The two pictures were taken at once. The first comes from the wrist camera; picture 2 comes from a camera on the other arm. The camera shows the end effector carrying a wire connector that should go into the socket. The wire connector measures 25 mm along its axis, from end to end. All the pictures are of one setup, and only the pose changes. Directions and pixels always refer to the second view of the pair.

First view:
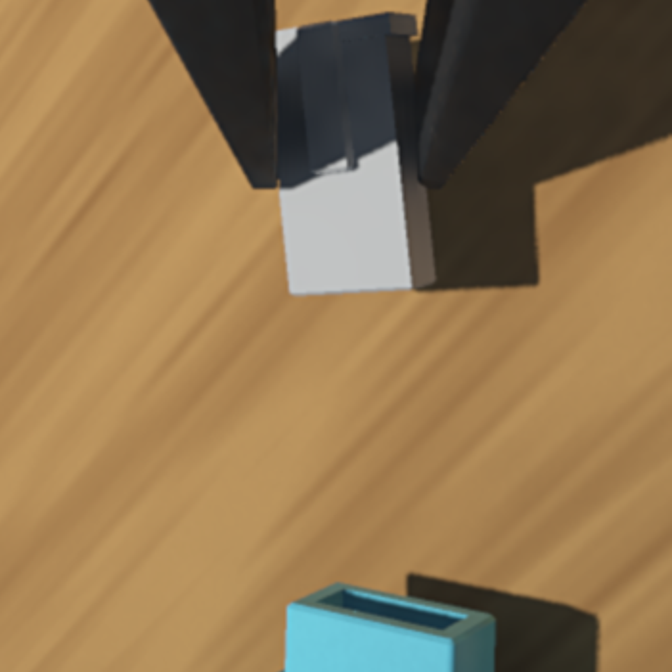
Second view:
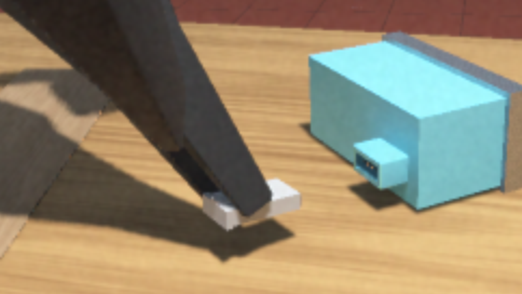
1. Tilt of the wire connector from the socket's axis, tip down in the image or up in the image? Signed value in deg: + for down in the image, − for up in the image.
+1

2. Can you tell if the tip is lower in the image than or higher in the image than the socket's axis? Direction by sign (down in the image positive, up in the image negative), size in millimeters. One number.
+2.0

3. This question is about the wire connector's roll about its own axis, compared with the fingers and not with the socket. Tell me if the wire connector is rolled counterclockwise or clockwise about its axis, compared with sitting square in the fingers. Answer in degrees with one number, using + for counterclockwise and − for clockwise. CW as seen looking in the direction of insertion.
-32

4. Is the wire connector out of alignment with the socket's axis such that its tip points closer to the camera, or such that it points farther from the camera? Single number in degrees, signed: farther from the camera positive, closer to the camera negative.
+8
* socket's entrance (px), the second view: (366, 166)

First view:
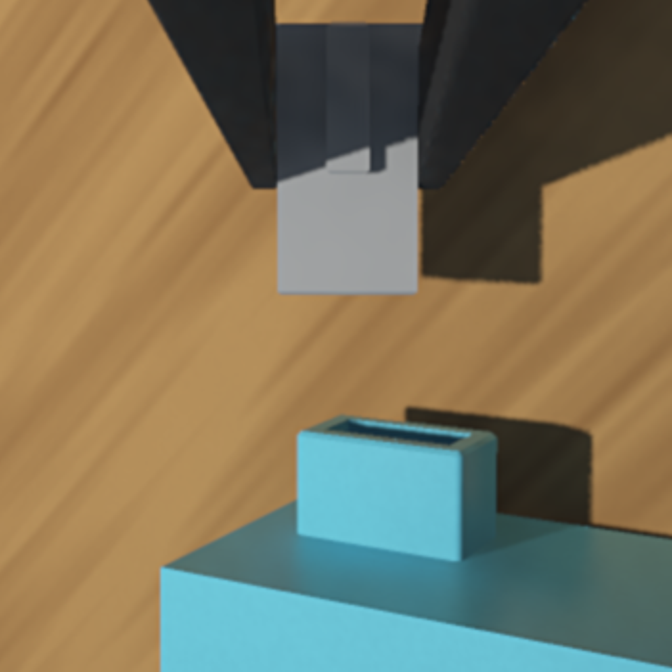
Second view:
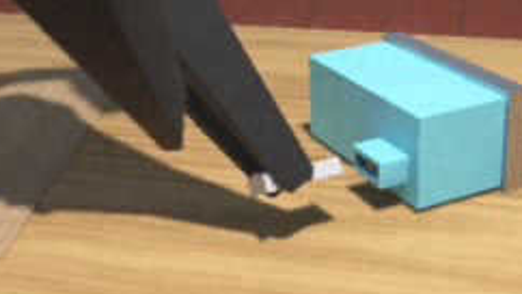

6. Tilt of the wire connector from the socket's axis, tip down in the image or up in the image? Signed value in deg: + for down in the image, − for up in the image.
0

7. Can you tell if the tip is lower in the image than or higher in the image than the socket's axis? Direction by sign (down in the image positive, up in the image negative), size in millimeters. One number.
-2.4

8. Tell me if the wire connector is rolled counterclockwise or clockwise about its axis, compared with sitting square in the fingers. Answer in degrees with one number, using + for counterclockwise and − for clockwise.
0

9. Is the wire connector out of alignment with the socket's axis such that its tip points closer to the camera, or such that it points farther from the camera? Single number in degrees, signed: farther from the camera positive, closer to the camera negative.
0
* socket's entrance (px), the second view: (366, 166)
